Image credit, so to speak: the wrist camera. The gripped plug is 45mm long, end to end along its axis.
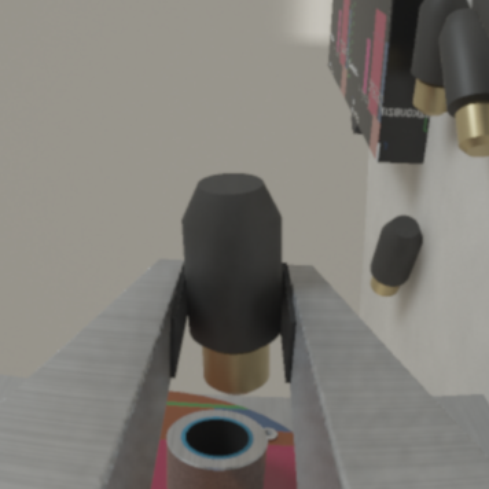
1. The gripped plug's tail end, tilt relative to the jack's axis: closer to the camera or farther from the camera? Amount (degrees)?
Closer, 4.4°
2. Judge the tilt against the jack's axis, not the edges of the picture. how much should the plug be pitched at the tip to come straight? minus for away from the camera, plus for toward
+4.4°
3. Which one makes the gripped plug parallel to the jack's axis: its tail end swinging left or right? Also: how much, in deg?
Right, 3.9°
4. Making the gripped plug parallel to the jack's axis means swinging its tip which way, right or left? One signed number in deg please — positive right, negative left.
-3.9
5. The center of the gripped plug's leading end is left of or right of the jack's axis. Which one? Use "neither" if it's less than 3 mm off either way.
Right
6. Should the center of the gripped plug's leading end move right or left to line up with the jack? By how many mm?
Left, 4 mm
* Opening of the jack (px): [217, 437]
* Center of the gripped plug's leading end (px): [236, 381]
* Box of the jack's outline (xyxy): [185, 418, 249, 456]
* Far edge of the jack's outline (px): [218, 418]
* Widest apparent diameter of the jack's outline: 64 px
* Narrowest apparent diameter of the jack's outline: 38 px
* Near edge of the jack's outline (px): [215, 456]
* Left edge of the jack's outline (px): [185, 435]
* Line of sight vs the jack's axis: 52.5°
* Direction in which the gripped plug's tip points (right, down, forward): [0.04, 0.96, 0.26]
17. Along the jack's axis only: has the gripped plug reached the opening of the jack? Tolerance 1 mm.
No
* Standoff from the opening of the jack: 16 mm
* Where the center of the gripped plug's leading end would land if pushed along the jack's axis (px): [233, 438]
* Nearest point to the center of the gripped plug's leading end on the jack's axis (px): [219, 380]
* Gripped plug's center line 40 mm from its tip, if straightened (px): [245, 203]
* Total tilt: 5.9°
